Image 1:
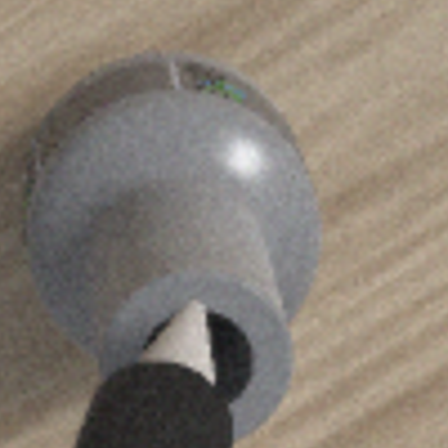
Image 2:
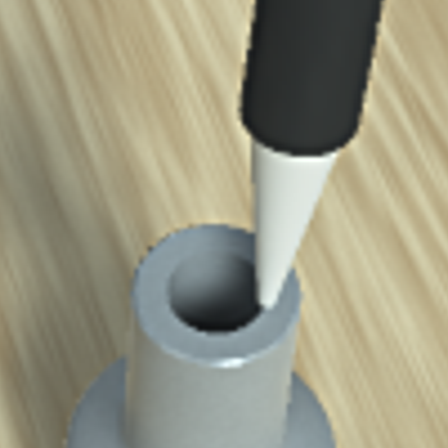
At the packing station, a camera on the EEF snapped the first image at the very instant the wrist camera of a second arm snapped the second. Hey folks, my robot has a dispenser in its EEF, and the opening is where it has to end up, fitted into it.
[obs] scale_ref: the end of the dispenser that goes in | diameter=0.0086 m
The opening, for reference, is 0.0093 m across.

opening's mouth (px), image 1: [197, 363]
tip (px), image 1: [193, 310]
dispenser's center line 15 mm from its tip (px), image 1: [173, 380]
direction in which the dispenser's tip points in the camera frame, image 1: [0.14, -0.37, 0.92]
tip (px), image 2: [266, 300]
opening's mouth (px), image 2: [216, 292]
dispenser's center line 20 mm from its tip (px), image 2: [293, 149]
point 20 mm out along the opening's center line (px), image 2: [228, 169]
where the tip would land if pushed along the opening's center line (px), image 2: [266, 301]
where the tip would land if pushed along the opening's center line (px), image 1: [193, 309]
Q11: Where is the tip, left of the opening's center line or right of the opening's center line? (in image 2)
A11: right
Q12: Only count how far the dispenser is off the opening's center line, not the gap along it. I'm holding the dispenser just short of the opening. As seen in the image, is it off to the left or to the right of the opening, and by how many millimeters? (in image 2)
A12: To the right, 5 mm
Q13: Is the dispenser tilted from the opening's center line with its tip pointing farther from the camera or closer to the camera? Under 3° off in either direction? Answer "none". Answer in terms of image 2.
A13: closer
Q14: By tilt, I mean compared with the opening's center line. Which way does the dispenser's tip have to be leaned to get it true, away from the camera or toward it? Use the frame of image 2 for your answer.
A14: Away
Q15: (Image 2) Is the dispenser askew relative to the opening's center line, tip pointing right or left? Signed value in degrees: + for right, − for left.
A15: -2
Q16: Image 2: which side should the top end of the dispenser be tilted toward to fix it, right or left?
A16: left
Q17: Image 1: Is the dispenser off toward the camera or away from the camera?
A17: toward the camera
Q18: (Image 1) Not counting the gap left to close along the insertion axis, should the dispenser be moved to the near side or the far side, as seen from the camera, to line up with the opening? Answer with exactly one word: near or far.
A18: far
